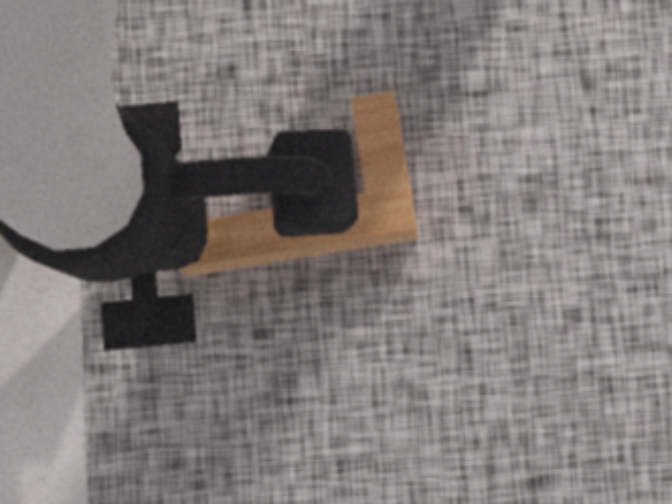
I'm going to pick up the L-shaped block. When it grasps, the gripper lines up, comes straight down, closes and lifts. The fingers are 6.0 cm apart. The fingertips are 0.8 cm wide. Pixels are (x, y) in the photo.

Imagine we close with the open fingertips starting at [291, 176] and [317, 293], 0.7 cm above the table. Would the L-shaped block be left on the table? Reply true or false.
false
